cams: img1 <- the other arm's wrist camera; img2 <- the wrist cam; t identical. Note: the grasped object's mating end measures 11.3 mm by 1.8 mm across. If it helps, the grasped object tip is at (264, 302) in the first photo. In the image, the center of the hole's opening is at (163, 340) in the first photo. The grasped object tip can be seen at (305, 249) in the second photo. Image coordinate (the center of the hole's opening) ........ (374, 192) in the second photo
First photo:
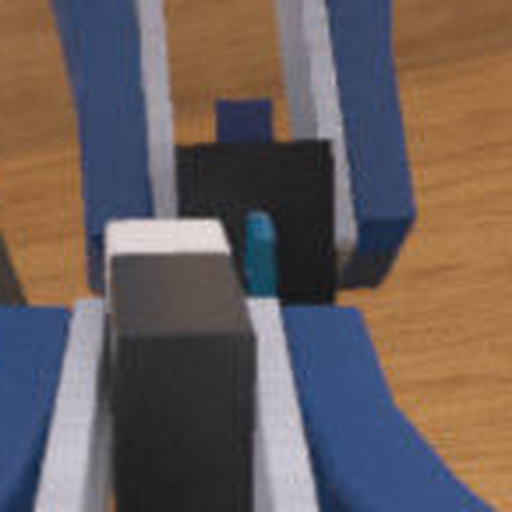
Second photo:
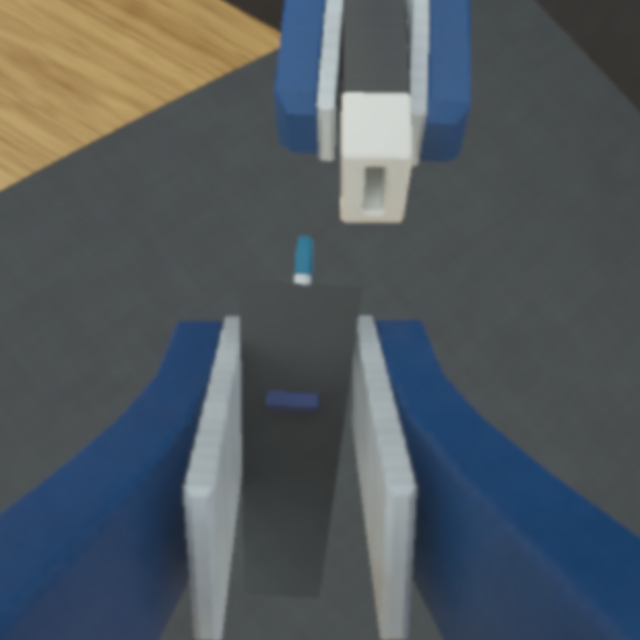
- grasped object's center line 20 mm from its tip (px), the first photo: (247, 254)
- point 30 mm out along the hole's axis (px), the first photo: (145, 230)
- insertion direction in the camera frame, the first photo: [0.06, 0.23, -0.97]
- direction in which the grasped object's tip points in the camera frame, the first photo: [0.02, 0.14, -0.99]
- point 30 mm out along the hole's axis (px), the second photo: (374, 445)
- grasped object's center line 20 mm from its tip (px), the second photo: (294, 424)
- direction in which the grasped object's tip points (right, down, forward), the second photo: [0.06, -0.95, 0.30]
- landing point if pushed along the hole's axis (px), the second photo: (306, 190)
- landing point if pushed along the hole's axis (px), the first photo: (277, 334)
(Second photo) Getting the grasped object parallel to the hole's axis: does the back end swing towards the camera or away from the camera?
towards
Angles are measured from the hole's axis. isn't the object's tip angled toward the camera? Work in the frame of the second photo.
yes
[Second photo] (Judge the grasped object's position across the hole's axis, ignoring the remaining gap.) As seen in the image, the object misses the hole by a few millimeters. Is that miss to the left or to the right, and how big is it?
To the left, 7.9 mm
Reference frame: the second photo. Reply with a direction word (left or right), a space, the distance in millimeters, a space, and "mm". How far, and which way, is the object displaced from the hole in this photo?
left 7.9 mm
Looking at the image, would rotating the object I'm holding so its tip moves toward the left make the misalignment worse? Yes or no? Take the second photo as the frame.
No
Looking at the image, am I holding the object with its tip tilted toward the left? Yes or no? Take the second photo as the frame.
No
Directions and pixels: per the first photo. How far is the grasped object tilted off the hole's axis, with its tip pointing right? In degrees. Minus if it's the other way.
-1
